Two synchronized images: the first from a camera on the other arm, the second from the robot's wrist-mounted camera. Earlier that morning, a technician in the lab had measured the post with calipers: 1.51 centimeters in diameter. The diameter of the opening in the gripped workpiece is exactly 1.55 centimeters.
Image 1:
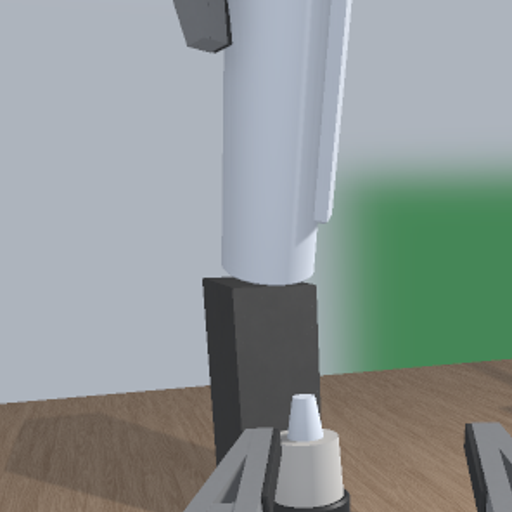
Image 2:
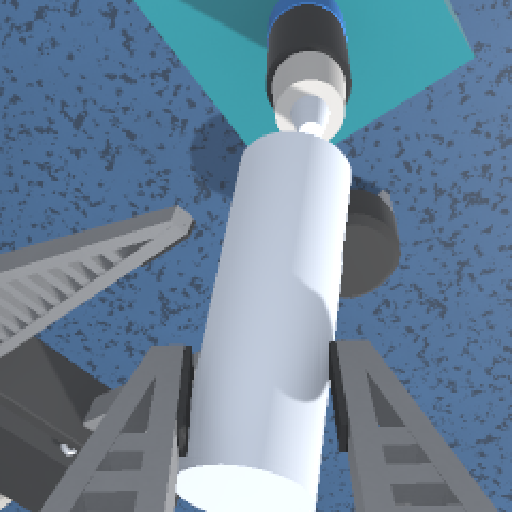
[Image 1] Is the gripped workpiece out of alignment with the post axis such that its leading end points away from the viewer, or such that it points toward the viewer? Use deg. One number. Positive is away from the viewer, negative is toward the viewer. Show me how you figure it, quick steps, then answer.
If it were straight, the gripped workpiece would be seen about 88° from end-on
It's seen about 69° from end-on
Its rear end leans 88 - 69 = 19° toward the viewer, so its leading end points away from the viewer
=> 19

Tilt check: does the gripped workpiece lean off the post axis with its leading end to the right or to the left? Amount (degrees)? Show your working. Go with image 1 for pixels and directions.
Leading end at (268, 268)
30 mm back along its center line: (275, 102)
If it were straight, that would be at (259, 101)
The difference has a component of 17.0 px to the right
At about 5.64 px/mm, that's 17.0 / 5.64 = 3.0 mm
Its rear end leans asin(3.0 / 30) = 6° that way, so its leading end points to the left
=> left, 6 degrees

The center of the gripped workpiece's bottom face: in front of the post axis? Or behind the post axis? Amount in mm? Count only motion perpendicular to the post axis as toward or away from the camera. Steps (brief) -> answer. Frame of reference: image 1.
Image 1: leading end at (268, 268), post at (303, 396)
Image 2: leading end at (295, 171), post at (310, 132)
Let g be the gap along the axis, d the offset away from image 1's camera, and s the offset to the right in image 1
s ≈ -5.9 mm
In image 1 it looks 25.2 mm out along the axis: 0.98 g + 0.22 d = 25.2
In image 2 it looks 5.9 mm out along the axis: 0.43 g - 0.66 d + 0.62 s = 5.9
Solving: g = 25.3 mm, d = 2.0 mm
=> behind, 2.0 mm
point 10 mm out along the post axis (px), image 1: (301, 347)
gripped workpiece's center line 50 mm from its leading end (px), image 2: (249, 457)
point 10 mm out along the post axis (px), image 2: (311, 158)
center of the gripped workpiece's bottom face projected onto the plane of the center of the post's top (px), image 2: (294, 104)
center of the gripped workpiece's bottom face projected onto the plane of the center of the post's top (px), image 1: (274, 395)
